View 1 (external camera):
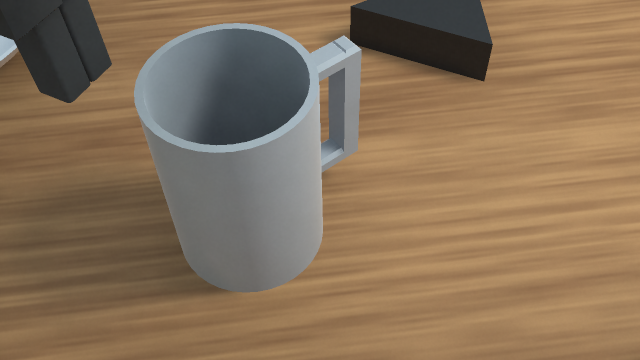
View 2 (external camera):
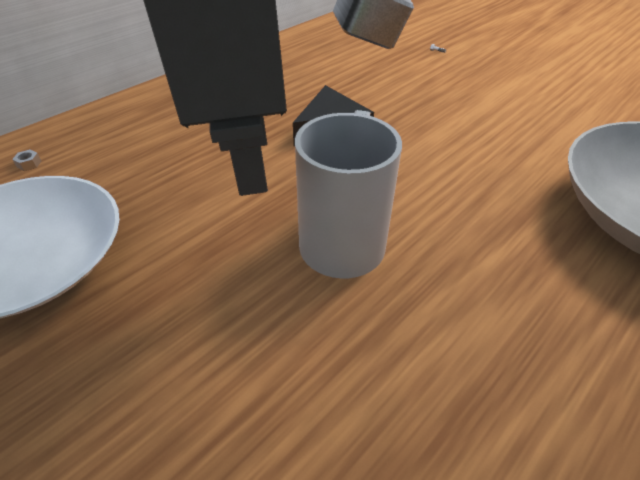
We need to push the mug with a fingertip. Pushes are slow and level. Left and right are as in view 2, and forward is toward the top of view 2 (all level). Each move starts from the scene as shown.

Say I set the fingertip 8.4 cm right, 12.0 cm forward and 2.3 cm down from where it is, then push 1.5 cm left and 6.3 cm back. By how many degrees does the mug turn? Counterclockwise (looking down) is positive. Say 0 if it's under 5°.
0

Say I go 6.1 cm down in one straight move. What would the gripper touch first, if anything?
Nothing

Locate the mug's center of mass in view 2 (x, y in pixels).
(346, 198)

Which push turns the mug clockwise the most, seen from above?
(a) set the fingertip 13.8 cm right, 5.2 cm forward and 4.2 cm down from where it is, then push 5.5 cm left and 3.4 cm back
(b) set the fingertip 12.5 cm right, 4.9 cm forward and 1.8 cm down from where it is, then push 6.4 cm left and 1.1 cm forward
(a)

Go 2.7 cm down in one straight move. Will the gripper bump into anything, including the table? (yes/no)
no
